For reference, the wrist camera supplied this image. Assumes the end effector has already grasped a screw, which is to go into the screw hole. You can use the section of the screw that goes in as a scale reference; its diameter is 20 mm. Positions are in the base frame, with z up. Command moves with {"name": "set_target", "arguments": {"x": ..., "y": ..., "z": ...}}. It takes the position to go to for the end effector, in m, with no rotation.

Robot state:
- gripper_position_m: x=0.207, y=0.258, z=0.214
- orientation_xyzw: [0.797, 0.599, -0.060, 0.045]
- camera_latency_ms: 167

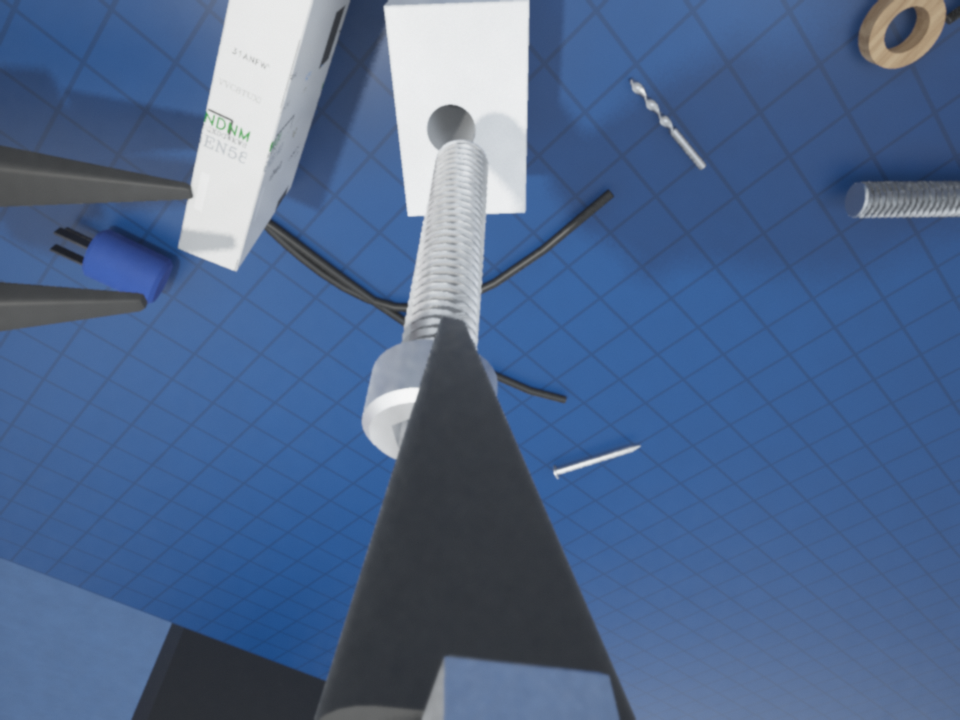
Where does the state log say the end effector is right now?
x=0.207, y=0.258, z=0.214
